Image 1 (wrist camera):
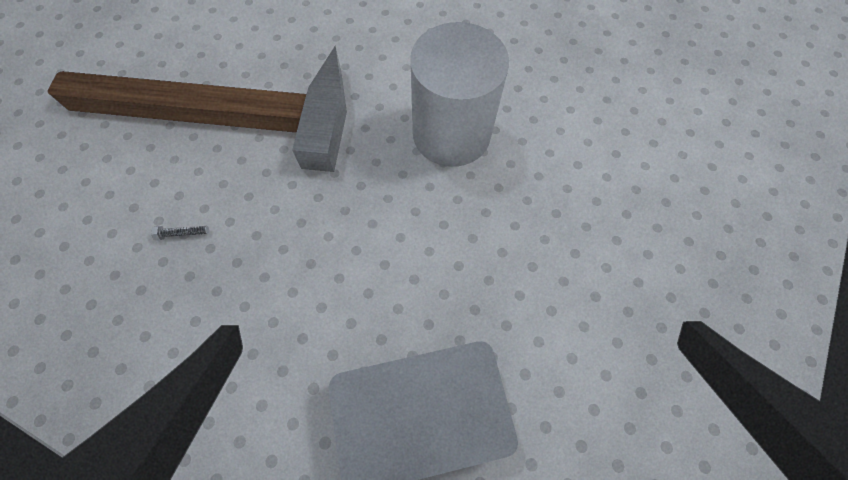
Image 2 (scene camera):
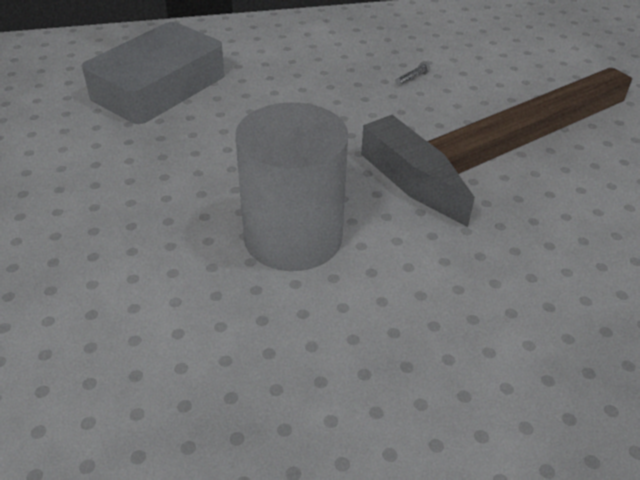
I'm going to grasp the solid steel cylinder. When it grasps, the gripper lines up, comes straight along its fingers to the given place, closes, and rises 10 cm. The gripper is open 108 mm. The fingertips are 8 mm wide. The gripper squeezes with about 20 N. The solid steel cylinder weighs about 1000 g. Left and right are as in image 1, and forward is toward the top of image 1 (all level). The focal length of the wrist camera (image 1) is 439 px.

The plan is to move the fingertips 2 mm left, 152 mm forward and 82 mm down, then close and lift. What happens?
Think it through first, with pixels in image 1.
Open fingertips: [337, 78] and [535, 78]
Their height above the table: 48 mm
Way in: clear.
The fingers overlap it by 25 mm from their tips.
Width at the pads: 50 mm
Once gripped, the pads press on it head-on.
Weight: about 1000 g
Center of mass: [455, 100]
The pads can hold that.
Answer: It's held firmly, and lifts cleanly.
